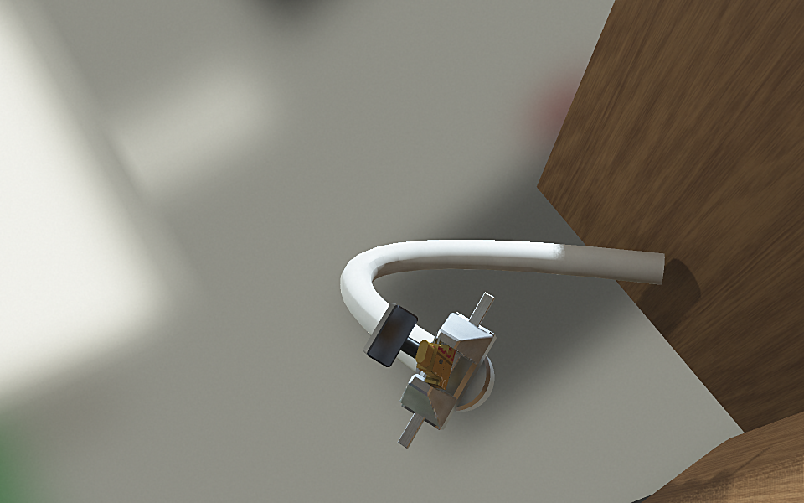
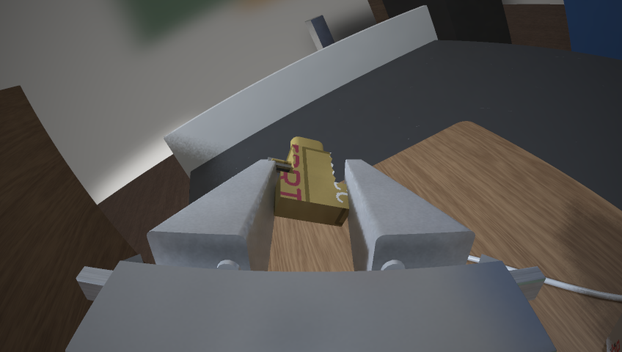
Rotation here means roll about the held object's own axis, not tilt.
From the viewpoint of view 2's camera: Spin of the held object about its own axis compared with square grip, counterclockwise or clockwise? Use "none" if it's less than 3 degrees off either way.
Clockwise

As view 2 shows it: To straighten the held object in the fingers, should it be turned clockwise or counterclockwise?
Counterclockwise

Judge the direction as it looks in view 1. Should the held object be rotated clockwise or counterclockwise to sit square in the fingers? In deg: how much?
Clockwise, 18 degrees
